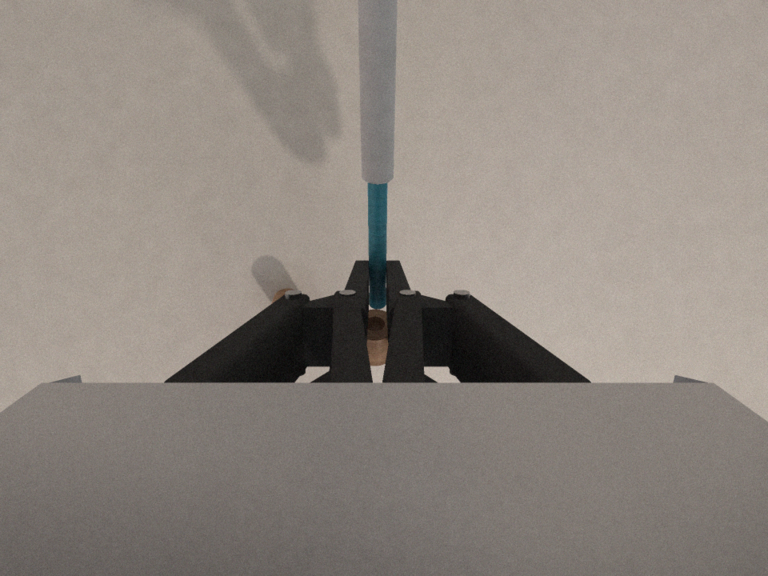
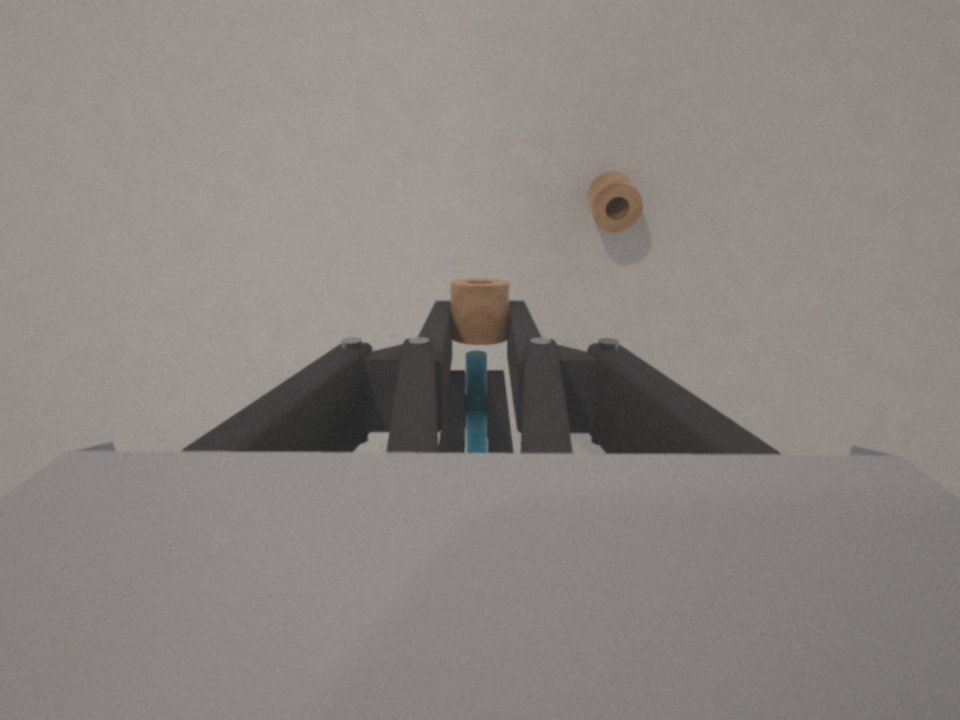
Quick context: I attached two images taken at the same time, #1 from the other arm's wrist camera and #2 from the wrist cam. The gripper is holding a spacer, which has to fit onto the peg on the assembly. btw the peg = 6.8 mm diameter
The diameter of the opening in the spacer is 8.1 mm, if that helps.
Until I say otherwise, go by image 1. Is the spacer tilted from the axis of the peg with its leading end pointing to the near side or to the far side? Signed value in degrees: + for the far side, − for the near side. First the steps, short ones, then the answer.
Leading end at [374, 323]
10 mm back along its center line: [374, 339]
If it were straight, that would be at [374, 341]
The difference has a component of 2.0 px to the far side
At about 1.63 px/mm, that's 2.0 / 1.63 = 1.2 mm
Its back end leans asin(1.2 / 10) = 7° that way, so its leading end points to the near side
Final answer: -7
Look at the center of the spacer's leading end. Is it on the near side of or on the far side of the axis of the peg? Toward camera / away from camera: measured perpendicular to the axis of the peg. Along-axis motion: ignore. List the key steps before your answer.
Image 1: leading end at [374, 323], peg at [377, 304]
Image 2: leading end at [479, 338], peg at [476, 354]
Let g be the gap along the axis, d the offset away from image 1's camera, and s the offset to the right in image 1
s ≈ -1.1 mm
In image 1 it looks 8.1 mm out along the axis: 0.78 g - 0.62 d = 8.1
In image 2 it looks 4.7 mm out along the axis: 0.93 g + 0.36 d = 4.7
Solving: g = 6.8 mm, d = -4.5 mm
Final answer: near side
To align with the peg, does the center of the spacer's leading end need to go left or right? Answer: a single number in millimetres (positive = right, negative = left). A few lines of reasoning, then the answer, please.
Leading end at [374, 323], peg at [377, 304]
Gap along the axis ≈ 6.7 mm
Pushed straight on, it lands at [374, 311]
Its miss has a component of 2.8 px left
Scale that way ≈ 2.49 px/mm
Offset = 2.8 / 2.49 = 1.1 mm
Final answer: 1.1
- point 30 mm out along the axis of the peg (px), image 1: [377, 357]
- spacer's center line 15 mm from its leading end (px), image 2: [479, 288]
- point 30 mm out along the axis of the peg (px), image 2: [475, 257]
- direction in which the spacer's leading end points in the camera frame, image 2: [0.00, 0.97, 0.26]
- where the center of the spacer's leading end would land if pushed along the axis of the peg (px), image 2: [479, 359]
